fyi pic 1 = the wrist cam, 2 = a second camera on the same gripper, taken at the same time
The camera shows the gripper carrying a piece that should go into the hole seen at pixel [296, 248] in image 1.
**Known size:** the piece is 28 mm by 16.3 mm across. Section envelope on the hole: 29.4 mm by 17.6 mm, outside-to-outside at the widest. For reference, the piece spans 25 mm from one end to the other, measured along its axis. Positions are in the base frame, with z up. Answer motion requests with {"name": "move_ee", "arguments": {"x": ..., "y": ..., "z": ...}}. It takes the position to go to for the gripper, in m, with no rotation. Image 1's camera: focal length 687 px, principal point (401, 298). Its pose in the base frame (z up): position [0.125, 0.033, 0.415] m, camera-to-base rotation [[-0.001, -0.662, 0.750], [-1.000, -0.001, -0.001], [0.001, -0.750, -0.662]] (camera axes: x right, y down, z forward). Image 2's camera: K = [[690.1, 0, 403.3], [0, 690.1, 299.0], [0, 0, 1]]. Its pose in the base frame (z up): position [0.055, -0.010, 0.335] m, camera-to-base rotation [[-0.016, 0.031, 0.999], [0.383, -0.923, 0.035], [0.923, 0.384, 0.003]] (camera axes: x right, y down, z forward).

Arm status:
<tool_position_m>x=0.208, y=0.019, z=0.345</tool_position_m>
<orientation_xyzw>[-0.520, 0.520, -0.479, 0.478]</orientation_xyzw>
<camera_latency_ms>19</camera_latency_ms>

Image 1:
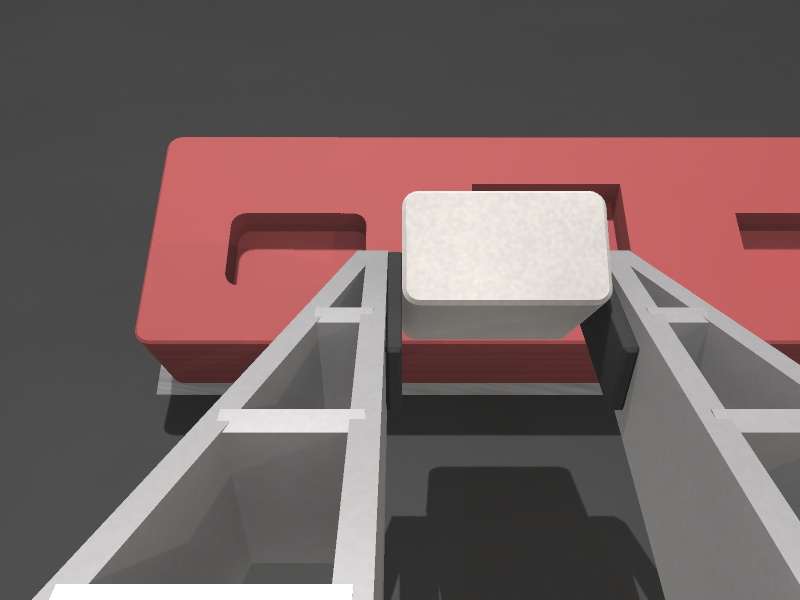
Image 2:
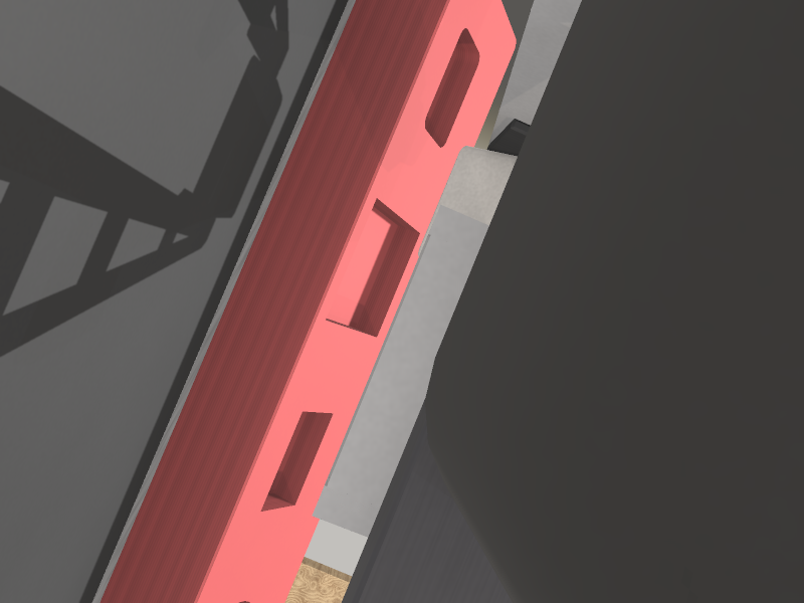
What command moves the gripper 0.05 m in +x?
{"name": "move_ee", "arguments": {"x": 0.258, "y": 0.019, "z": 0.345}}

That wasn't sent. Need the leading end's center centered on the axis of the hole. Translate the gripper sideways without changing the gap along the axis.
{"name": "move_ee", "arguments": {"x": 0.228, "y": 0.055, "z": 0.354}}

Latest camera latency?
19 ms
